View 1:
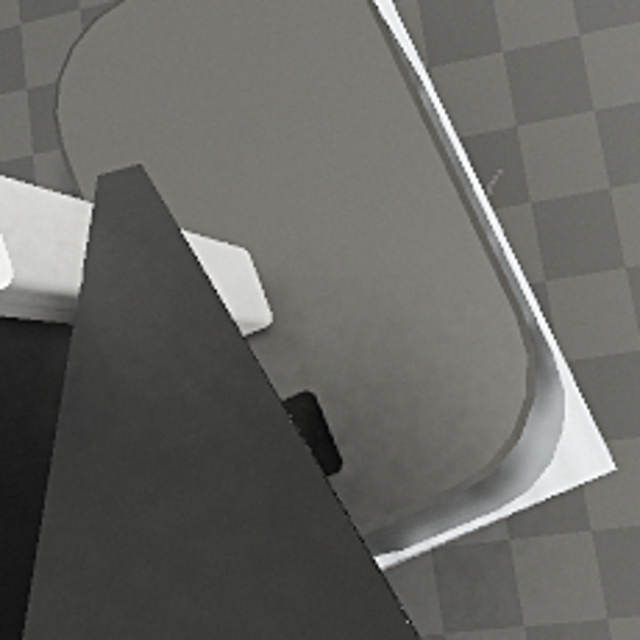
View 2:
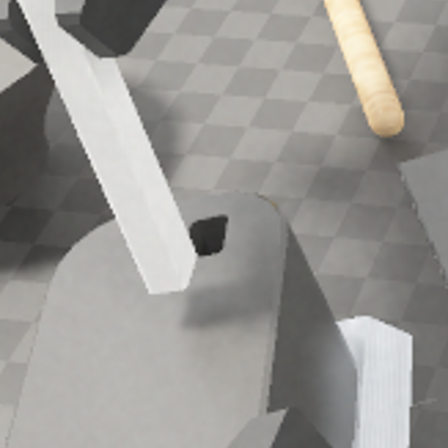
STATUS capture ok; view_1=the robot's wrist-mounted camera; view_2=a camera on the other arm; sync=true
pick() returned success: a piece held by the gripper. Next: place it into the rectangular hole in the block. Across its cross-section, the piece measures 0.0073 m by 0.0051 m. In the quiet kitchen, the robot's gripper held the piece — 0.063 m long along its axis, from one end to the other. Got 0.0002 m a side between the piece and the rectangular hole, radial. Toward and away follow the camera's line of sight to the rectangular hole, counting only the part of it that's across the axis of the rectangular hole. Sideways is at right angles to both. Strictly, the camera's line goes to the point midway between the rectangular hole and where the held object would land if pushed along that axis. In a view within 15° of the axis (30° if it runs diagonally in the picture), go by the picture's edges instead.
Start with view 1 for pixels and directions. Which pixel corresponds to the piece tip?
(234, 294)
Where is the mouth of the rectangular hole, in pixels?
(301, 439)
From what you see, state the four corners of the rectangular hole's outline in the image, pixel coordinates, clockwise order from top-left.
(257, 411), (311, 387), (345, 469), (290, 492)
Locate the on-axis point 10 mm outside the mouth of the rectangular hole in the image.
(275, 430)
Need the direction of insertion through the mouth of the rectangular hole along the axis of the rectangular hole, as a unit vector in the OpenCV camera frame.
[0.32, 0.31, 0.89]
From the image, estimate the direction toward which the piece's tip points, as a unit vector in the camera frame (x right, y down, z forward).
[0.33, 0.22, 0.92]
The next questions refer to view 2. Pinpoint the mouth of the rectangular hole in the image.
(206, 236)
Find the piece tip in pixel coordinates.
(173, 273)
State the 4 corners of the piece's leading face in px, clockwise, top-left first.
(160, 257), (198, 252), (186, 289), (147, 295)
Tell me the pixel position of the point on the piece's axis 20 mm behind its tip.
(119, 148)
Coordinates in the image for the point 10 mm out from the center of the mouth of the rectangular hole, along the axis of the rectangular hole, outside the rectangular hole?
(178, 183)
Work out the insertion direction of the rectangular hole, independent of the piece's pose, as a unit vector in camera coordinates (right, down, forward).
[0.22, 0.74, 0.63]
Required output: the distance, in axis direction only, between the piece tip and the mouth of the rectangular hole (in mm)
6.1
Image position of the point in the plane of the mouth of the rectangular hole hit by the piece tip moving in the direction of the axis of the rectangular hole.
(191, 305)
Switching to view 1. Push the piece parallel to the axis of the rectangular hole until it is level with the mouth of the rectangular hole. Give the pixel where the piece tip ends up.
(250, 304)
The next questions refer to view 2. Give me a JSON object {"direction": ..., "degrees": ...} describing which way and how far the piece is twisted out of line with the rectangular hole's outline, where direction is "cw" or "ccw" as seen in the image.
{"direction": "cw", "degrees": 3}
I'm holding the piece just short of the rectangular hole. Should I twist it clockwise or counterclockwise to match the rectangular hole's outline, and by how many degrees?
Counterclockwise, 3 degrees.
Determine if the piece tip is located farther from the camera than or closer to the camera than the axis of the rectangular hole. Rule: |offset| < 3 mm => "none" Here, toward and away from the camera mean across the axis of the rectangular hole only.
Closer
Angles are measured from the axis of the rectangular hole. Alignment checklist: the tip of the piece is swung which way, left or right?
left
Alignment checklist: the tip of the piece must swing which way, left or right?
right
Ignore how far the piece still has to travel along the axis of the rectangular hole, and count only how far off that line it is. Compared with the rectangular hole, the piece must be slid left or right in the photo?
Right
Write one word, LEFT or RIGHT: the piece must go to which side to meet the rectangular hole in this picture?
RIGHT
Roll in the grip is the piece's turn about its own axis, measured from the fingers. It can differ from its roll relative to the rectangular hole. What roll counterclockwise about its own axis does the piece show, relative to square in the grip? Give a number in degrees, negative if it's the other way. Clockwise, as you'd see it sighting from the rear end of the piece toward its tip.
8
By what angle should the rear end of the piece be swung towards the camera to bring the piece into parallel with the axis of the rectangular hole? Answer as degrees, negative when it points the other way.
4
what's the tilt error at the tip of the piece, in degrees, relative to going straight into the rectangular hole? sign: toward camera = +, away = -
+4°
